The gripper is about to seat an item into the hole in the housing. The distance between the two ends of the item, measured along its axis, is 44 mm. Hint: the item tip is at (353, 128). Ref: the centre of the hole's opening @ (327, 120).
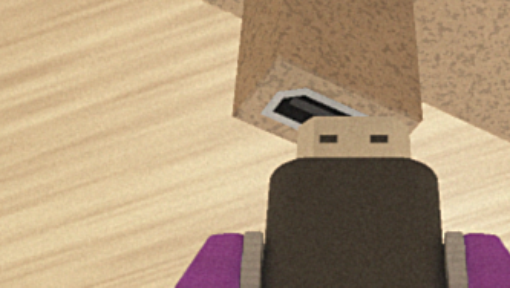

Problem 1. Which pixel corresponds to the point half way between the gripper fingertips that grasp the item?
(353, 250)
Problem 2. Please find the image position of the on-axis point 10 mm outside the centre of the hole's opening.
(327, 175)
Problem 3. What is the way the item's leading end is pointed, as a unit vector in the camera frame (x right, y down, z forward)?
[0.00, -0.56, 0.83]
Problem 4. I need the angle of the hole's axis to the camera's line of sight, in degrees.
44
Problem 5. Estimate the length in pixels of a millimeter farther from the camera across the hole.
5.5
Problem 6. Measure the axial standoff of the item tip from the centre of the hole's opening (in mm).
6.7
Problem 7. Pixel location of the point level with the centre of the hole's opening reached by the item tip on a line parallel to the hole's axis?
(353, 91)
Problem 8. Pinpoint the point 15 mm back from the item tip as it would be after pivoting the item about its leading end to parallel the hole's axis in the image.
(355, 219)
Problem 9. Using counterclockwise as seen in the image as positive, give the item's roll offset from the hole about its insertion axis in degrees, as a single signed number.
32
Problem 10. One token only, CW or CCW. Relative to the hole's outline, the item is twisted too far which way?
CCW
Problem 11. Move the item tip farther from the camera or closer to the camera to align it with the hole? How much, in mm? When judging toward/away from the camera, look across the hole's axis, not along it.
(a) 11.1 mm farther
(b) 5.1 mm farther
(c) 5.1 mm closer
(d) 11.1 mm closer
b
